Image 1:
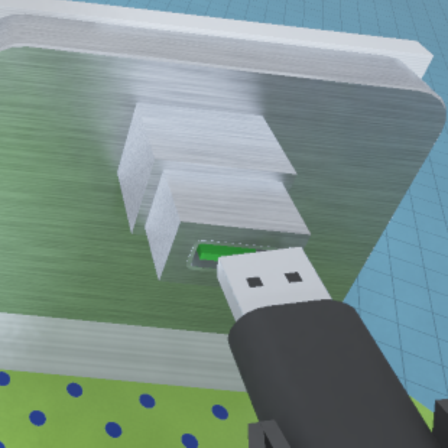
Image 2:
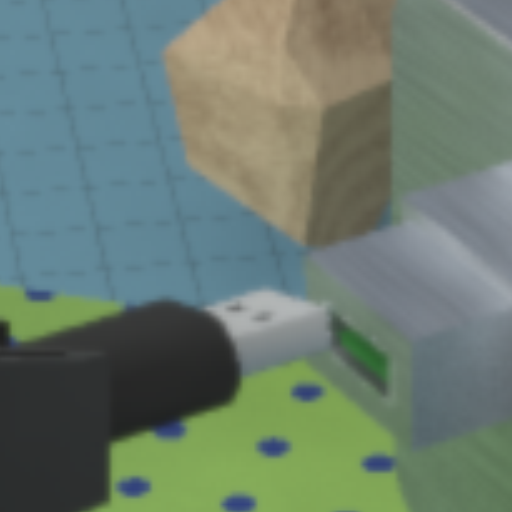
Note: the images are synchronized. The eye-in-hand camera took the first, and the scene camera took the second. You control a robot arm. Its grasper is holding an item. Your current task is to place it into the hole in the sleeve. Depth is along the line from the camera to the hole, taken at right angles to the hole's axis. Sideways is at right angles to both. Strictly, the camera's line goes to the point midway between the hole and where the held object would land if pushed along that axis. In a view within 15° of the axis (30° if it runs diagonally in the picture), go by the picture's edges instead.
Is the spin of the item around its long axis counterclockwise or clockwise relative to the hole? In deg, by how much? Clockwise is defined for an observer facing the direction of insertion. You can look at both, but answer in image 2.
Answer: Counterclockwise, 16°
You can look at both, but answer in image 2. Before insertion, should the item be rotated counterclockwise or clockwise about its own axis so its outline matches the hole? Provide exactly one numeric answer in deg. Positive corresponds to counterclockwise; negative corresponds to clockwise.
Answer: -16
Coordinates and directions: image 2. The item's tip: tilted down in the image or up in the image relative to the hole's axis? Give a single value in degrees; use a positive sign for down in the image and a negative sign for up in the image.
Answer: 0
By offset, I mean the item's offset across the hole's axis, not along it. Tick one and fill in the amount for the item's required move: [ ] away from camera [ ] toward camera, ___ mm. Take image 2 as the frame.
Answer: Away from camera, 3.5 mm
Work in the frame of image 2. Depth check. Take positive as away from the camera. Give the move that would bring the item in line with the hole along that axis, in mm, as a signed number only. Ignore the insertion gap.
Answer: +3.5
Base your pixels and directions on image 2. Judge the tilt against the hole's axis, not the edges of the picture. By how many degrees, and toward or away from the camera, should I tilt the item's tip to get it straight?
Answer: 2 degrees, toward the camera.
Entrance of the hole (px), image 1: [232, 258]
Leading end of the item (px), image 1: [258, 261]
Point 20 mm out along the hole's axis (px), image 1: [275, 366]
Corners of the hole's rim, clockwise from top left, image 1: [198, 242], [276, 250], [265, 273], [189, 266]
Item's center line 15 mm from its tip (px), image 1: [300, 346]
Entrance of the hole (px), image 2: [357, 352]
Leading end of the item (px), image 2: [299, 318]
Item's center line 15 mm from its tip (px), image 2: [174, 358]
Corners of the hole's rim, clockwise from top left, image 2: [325, 304], [390, 357], [390, 401], [325, 347]
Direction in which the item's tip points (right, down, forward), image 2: [0.83, -0.28, 0.48]
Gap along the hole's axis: 6.8 mm
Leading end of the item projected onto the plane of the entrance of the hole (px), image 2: [356, 300]
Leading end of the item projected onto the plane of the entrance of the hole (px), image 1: [244, 230]
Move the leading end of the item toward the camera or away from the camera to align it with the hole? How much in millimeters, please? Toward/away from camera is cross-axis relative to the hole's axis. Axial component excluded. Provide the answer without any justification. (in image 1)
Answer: Away, 5.2 mm
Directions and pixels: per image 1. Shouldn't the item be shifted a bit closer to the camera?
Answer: No
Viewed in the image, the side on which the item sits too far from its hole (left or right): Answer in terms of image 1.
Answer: Right
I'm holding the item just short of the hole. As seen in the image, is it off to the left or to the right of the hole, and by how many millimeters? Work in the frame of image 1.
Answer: To the right, 3.3 mm
